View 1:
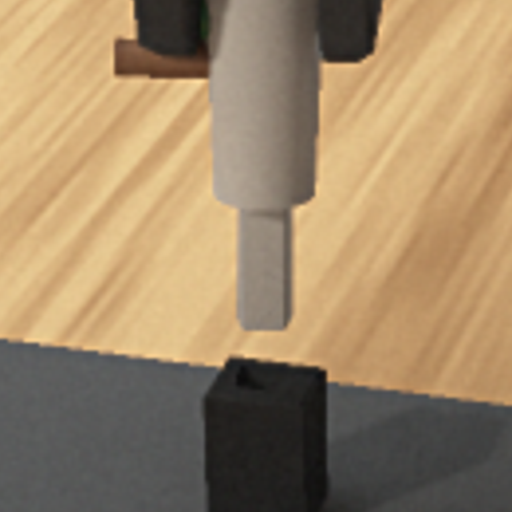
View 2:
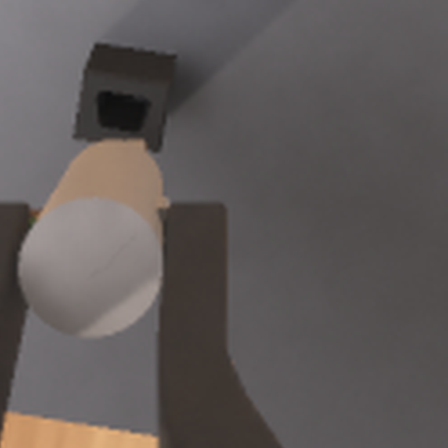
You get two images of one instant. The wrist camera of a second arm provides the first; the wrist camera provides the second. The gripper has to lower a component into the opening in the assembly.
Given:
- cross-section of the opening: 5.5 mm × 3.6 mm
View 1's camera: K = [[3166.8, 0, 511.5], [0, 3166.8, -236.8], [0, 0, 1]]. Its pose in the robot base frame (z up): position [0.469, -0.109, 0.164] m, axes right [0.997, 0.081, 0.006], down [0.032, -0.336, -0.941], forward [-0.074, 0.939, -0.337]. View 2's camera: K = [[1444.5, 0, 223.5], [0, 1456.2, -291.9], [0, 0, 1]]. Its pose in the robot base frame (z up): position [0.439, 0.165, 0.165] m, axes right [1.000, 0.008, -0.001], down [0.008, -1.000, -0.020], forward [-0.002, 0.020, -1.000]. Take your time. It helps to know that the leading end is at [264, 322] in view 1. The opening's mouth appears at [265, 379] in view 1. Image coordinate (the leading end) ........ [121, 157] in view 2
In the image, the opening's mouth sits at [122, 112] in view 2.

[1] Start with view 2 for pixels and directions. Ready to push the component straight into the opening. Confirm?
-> No. Tilt the component's tail end 4 degrees to the far side, pivoting on its leading end. Turn it 15 degrees clockwise, as seen from its tail end. Shift the component 1.0 mm left and 2.2 mm to the near side. Then push it straight in.
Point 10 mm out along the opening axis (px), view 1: [262, 276]
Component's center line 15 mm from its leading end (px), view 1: [264, 158]
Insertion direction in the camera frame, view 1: [-0.01, 0.94, 0.34]
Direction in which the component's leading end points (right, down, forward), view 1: [-0.02, 0.96, 0.27]
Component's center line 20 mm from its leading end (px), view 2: [106, 211]
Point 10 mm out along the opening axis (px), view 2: [114, 140]
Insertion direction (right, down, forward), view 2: [0.00, 0.02, 1.00]
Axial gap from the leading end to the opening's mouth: 7.0 mm
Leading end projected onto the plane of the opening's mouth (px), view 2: [126, 137]
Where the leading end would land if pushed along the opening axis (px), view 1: [266, 394]
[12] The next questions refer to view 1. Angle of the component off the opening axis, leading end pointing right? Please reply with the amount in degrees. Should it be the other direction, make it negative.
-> -1
